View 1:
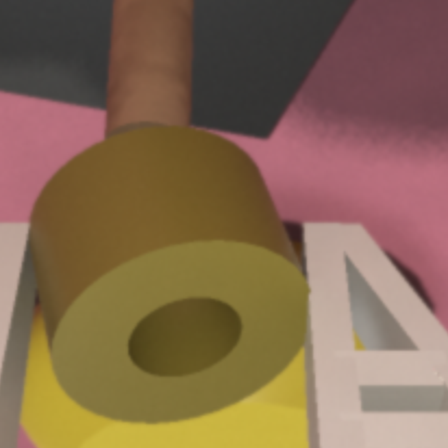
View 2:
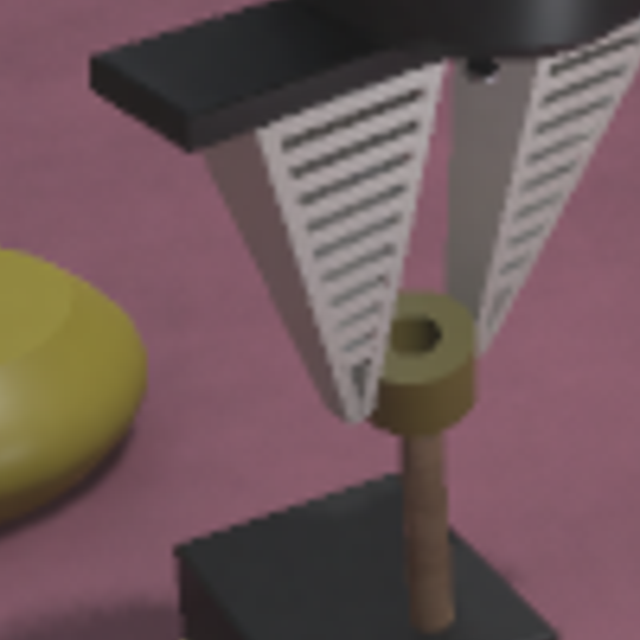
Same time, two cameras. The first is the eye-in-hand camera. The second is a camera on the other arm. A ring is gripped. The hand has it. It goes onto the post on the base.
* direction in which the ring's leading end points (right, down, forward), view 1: [-0.25, -0.64, 0.72]
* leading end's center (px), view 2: (417, 390)

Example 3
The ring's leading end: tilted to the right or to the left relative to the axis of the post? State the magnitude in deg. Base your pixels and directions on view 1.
13° left

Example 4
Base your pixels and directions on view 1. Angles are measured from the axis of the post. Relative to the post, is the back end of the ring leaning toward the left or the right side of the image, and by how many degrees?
Toward the right side, 13 degrees
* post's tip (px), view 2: (420, 428)

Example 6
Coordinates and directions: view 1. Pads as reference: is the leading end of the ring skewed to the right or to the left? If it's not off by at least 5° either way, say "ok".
left
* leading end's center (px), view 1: (149, 218)
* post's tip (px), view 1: (147, 146)
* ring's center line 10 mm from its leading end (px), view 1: (175, 303)

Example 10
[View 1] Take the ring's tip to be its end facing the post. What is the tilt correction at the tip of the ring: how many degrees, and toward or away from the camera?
17° toward the camera
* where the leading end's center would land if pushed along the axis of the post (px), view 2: (419, 430)
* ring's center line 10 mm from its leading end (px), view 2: (414, 350)
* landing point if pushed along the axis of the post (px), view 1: (152, 144)

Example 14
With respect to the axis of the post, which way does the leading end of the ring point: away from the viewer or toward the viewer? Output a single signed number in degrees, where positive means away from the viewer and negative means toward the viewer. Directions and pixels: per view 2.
21

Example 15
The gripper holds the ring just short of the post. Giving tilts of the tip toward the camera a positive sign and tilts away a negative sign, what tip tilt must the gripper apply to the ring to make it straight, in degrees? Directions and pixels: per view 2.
+21°
